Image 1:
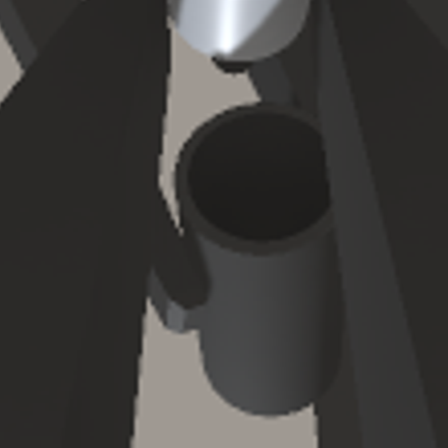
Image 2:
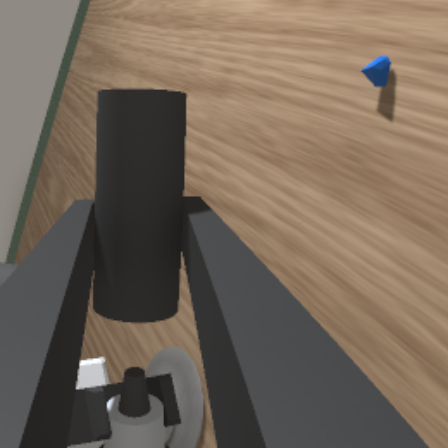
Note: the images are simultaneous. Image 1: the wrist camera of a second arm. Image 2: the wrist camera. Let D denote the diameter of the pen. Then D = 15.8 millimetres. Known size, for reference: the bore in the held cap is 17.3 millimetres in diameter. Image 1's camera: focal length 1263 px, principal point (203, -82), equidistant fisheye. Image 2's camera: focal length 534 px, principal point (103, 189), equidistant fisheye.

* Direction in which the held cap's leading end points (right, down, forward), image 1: [-0.06, -0.68, -0.73]
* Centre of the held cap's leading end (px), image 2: (135, 309)
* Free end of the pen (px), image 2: (134, 371)
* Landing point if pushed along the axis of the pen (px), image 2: (135, 352)
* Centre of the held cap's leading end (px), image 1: (263, 174)
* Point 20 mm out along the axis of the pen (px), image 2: (134, 295)
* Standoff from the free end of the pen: 12.2 mm
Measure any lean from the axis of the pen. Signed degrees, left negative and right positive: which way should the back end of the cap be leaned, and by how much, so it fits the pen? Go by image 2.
-2°
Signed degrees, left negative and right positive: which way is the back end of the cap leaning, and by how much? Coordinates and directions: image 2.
+2°
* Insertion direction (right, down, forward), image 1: [0.02, -0.61, -0.79]
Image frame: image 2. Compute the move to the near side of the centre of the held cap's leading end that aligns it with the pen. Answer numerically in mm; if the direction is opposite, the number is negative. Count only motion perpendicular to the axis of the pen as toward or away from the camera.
9.3
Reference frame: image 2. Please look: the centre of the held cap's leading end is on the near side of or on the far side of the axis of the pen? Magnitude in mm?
9.3 mm to the far side
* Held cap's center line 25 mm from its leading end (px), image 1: (268, 273)
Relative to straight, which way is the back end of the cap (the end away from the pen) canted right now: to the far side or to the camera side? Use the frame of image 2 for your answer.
Far side
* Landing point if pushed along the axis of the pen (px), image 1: (270, 124)
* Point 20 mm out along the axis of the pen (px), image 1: (227, 140)
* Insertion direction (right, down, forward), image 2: [0.02, 0.98, 0.21]
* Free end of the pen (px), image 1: (233, 55)
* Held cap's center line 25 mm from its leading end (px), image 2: (139, 206)
